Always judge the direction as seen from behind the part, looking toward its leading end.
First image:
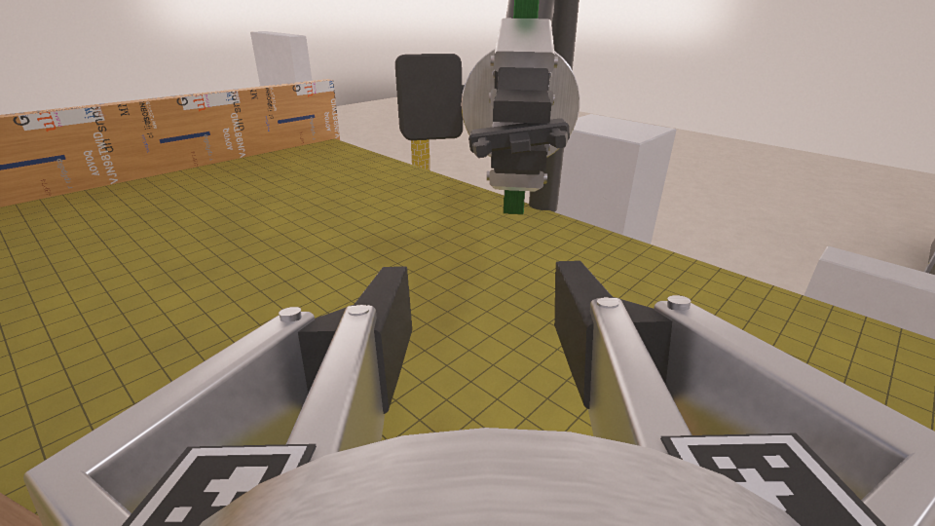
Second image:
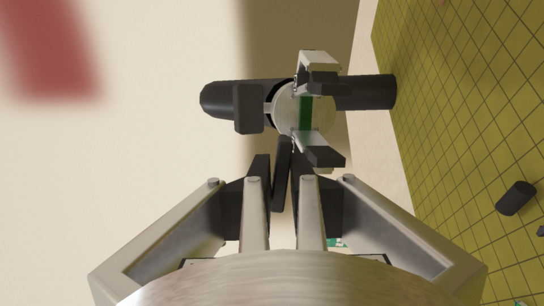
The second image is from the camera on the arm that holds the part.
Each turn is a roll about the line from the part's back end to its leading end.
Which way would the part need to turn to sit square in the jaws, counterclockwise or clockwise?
Counterclockwise
